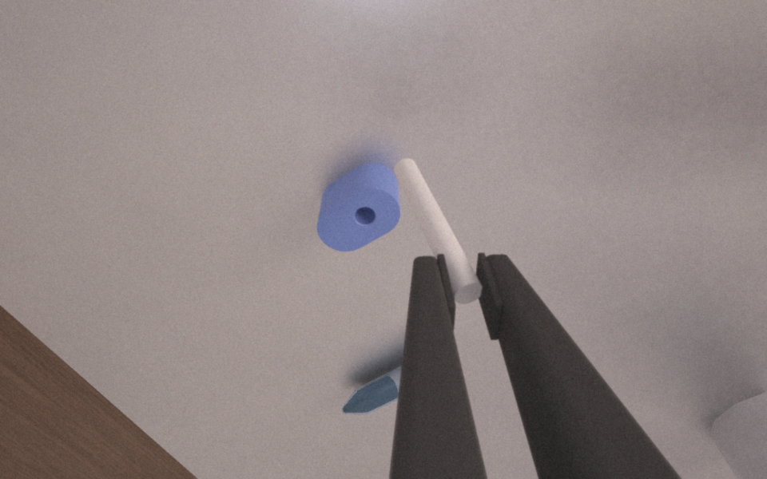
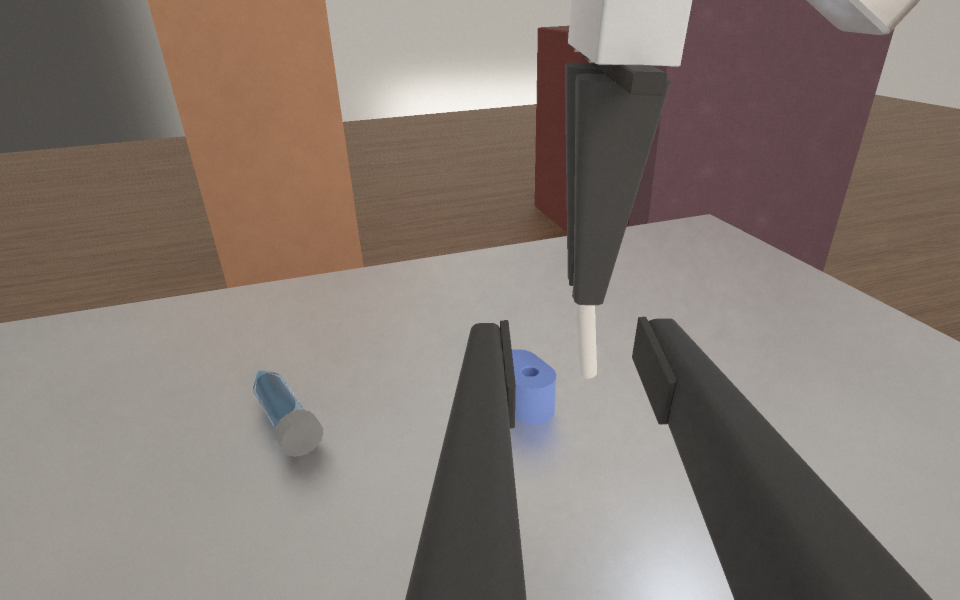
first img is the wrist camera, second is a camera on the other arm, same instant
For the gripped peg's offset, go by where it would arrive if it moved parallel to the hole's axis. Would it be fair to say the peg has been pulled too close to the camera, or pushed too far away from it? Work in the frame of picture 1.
pulled

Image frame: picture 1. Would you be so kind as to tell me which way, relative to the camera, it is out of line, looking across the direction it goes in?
Toward the camera

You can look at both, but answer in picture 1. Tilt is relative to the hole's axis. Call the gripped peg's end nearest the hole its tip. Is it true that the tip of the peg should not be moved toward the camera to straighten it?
Yes

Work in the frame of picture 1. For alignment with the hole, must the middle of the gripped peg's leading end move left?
yes

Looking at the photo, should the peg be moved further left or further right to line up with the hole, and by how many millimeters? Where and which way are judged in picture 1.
Further left, 16 mm

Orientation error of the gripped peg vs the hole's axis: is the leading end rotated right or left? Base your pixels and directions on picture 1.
left

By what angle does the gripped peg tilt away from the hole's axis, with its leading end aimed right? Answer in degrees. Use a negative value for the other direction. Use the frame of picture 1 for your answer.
-13
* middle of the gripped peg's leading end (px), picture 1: (405, 168)
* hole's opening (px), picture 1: (365, 216)
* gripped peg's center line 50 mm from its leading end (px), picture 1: (452, 262)
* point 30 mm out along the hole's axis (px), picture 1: (363, 260)
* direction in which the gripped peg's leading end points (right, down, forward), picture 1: [-0.24, -0.66, 0.71]
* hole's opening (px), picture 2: (530, 371)
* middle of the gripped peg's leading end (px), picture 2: (588, 371)
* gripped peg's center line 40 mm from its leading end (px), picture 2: (585, 312)
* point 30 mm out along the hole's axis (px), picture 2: (530, 321)
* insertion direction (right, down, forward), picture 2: [0.03, 0.87, 0.49]
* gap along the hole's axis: 11 mm
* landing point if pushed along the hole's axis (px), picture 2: (587, 389)
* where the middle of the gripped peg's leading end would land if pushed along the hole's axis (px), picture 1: (403, 155)

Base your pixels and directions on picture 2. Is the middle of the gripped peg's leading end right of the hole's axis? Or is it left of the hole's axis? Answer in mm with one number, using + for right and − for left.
+29

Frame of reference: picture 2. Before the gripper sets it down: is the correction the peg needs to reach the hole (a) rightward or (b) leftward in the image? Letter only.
b
